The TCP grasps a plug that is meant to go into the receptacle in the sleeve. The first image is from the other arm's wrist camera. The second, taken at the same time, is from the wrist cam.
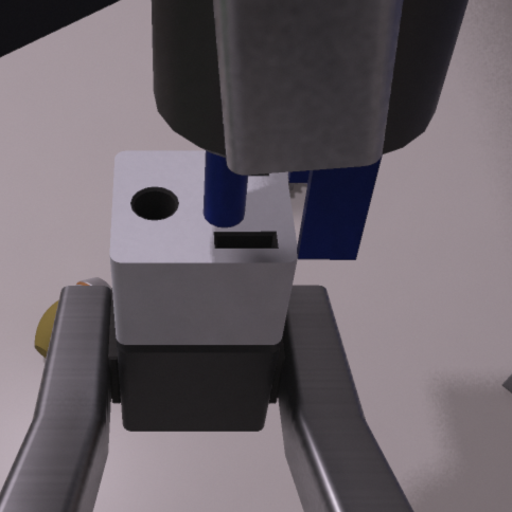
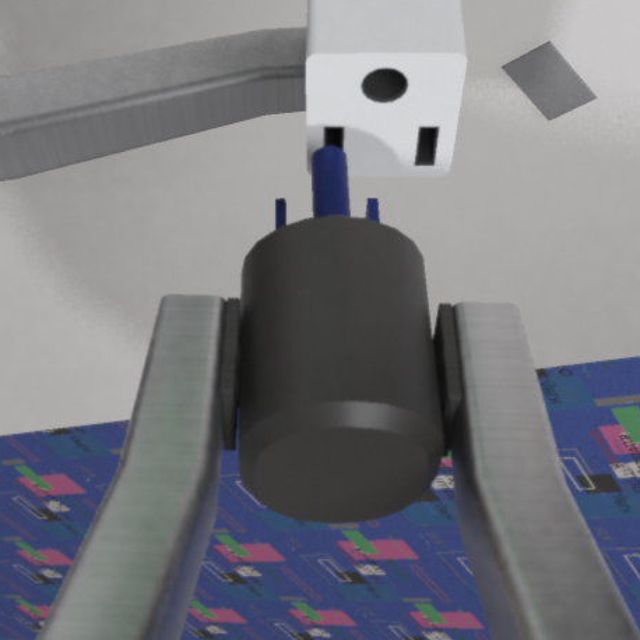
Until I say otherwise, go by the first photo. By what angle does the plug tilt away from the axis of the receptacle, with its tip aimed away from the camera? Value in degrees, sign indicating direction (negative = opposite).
-2

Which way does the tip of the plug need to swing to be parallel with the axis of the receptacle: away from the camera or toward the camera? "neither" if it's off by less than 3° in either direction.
neither

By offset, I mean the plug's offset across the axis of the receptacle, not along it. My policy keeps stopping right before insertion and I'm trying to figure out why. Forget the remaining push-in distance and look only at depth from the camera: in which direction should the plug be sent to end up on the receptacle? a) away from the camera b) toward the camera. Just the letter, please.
a

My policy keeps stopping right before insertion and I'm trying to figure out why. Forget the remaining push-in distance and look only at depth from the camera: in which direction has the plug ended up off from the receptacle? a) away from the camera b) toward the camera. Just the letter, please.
b

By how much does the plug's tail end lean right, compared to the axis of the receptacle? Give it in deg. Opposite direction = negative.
-1

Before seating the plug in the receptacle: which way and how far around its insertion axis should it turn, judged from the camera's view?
counterclockwise 2°

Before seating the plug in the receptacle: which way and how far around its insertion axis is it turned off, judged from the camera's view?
clockwise 2°

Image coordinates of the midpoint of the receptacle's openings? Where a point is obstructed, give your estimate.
[201, 203]

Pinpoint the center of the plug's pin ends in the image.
[274, 217]

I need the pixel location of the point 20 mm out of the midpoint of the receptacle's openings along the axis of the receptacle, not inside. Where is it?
[208, 66]

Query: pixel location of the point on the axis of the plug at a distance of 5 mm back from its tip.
[279, 184]

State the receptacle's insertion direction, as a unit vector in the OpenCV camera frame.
[0.01, 0.62, 0.78]

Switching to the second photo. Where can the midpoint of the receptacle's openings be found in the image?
[382, 119]

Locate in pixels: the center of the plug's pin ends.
[327, 186]

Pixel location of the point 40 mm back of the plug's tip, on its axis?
[338, 443]

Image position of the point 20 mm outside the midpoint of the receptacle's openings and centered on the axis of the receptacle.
[386, 235]

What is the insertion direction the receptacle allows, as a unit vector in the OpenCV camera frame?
[0.03, -0.83, 0.56]

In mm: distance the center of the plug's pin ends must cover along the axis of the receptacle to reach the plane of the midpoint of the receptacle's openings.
5 mm

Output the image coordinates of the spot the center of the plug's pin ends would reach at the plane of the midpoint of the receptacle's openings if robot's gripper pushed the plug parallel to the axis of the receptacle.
[327, 161]

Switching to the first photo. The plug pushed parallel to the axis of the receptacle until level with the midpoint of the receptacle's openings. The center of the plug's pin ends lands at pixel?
[270, 245]

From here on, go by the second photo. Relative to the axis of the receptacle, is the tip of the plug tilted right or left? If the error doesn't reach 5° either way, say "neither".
neither

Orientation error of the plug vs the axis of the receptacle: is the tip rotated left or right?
left
